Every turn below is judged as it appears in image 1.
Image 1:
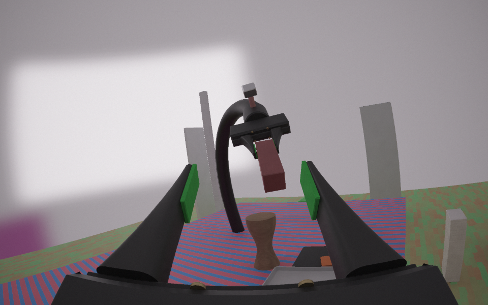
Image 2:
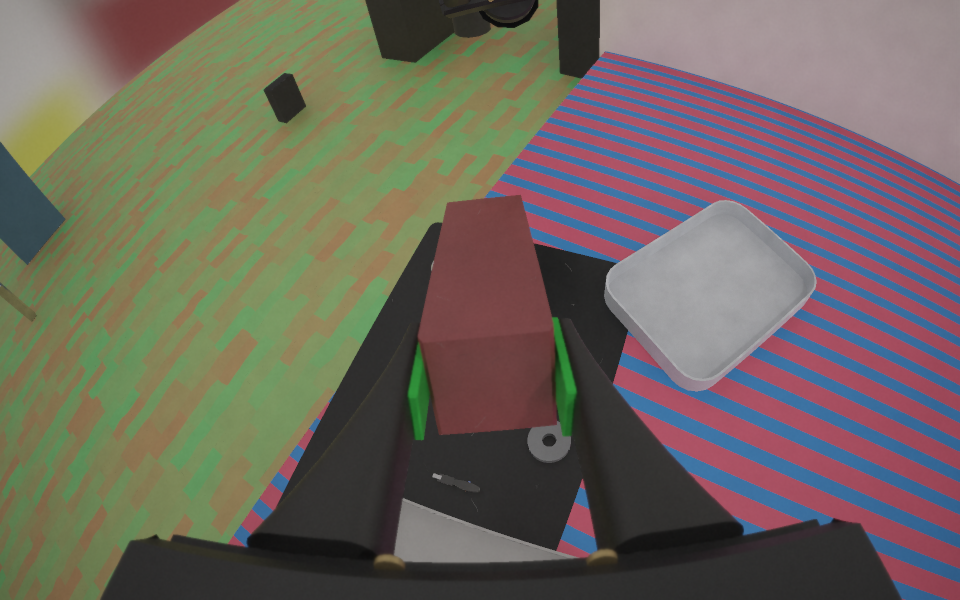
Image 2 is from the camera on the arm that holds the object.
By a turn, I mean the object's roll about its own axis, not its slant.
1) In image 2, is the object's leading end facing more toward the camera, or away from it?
Away
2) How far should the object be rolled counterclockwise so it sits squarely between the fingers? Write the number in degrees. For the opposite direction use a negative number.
4
